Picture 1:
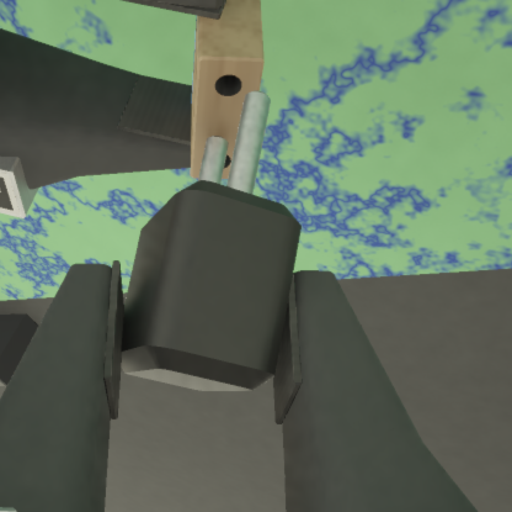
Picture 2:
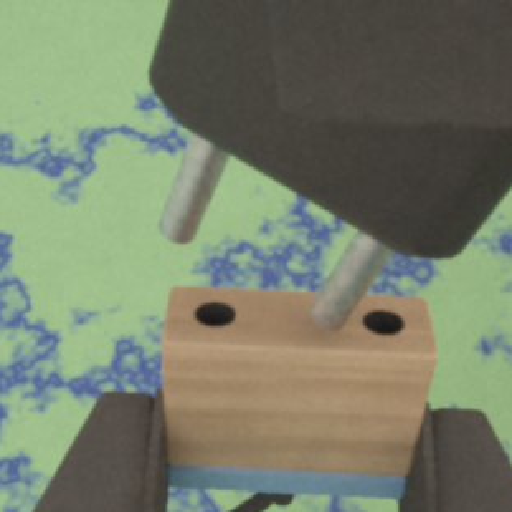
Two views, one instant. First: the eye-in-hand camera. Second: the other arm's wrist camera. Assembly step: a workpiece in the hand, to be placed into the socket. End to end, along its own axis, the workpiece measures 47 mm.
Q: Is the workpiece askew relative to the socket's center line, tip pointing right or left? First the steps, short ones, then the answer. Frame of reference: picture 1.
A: Tip at (236, 119)
30 mm back along its center line: (203, 281)
If it were straight, that would be at (240, 260)
The difference has a component of 38.2 px left
At about 6.12 px/mm, that's 38.2 / 6.12 = 6.2 mm
Its tail end leans asin(6.2 / 30) = 12° that way, so its tip points right
So: Right
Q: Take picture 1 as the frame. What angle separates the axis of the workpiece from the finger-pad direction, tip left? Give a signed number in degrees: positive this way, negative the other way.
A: -10
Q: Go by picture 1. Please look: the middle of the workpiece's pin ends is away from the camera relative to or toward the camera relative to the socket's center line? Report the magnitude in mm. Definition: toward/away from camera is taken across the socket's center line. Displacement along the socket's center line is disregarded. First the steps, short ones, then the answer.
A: Picture 1: tip at (236, 119), socket at (223, 126)
Picture 2: tip at (250, 275), socket at (299, 318)
Let g be the gap along the axis, d the offset away from picture 1's camera, and s the offset to the right in picture 1
s ≈ 2.4 mm
In picture 1 it looks -1.0 mm out along the axis: 0.7 g + 0.71 d - 0.01 s = -1.0
In picture 2 it looks -5.8 mm across the axis (right is positive): 0.98 d - 0.18 s = -5.8
Solving: g = 4.2 mm, d = -5.5 mm
So: Toward, 5.5 mm
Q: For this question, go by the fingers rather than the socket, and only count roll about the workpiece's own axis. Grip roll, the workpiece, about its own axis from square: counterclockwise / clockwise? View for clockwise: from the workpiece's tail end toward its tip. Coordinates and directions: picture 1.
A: Clockwise
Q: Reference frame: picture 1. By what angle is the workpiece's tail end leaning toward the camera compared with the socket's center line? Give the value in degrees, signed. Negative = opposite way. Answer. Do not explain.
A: -18
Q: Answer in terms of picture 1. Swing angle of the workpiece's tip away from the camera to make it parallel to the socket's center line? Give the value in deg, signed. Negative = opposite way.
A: 18
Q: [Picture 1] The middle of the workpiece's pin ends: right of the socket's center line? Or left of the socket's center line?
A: Right
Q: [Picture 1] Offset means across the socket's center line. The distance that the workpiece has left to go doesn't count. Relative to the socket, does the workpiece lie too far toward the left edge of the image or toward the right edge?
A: It lies too far toward the right edge.
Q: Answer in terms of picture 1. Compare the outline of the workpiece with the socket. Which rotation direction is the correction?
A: Counterclockwise
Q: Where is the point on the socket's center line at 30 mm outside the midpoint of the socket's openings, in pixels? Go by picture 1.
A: (225, 258)
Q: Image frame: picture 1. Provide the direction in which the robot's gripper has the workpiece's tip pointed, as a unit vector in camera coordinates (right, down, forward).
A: [0.20, -0.97, 0.15]
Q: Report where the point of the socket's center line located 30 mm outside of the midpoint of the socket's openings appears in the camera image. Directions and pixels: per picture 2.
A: (325, 42)
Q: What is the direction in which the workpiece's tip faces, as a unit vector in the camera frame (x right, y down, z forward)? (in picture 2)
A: [-0.34, 0.52, 0.79]
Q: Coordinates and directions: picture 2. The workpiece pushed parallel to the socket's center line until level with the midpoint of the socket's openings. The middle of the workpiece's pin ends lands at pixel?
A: (249, 306)
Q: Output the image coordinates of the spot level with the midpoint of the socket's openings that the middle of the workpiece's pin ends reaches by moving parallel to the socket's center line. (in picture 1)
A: (235, 102)
